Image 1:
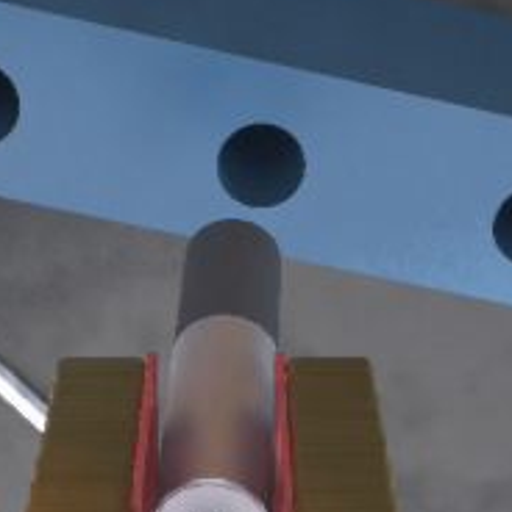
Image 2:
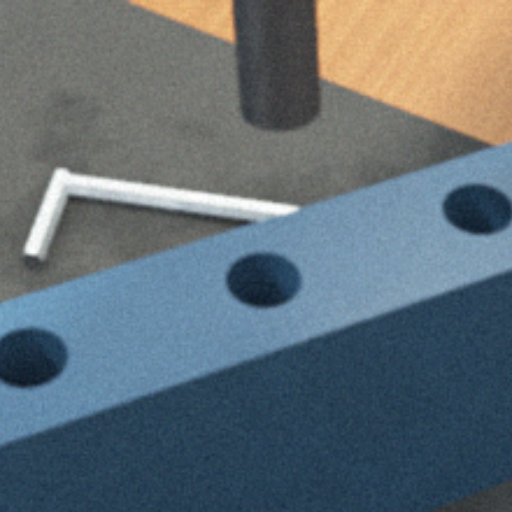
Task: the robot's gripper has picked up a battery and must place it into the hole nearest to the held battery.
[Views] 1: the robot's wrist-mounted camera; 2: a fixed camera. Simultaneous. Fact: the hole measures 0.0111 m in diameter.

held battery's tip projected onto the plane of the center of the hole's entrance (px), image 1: [233, 173]
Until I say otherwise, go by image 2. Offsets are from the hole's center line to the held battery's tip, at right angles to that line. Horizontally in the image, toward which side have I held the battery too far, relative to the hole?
The right.
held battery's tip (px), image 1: [233, 258]
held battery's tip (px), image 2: [281, 111]
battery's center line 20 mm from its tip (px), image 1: [224, 365]
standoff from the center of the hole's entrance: 28 mm
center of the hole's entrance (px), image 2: [263, 279]
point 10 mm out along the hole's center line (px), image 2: [263, 228]
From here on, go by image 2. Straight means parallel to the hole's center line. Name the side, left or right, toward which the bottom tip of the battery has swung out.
right
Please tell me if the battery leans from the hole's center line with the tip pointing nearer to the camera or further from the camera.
nearer
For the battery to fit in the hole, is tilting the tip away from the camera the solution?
Yes
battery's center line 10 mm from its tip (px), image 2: [276, 39]
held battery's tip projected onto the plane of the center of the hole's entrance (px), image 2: [278, 265]
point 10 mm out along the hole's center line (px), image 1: [262, 193]
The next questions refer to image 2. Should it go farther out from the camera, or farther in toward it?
Farther in toward the camera, 3 mm.
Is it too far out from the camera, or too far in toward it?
Too far out from the camera, 3 mm.
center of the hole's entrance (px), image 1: [261, 166]
